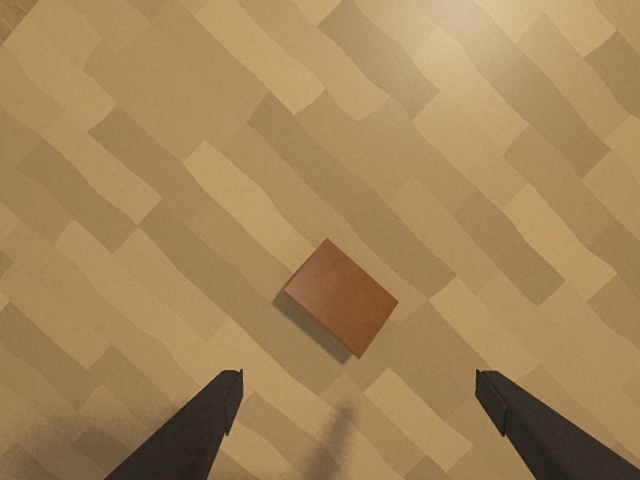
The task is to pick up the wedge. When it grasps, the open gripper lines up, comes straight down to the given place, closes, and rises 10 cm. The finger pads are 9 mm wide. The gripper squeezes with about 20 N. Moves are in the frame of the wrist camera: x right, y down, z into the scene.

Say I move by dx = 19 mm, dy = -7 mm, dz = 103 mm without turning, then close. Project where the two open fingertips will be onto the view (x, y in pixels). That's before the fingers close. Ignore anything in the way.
(307, 312) and (446, 311)

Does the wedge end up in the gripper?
No

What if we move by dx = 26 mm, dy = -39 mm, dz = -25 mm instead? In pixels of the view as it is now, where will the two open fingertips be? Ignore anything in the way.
(322, 270) and (601, 269)

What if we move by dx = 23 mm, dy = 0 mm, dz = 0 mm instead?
(313, 382) and (546, 382)
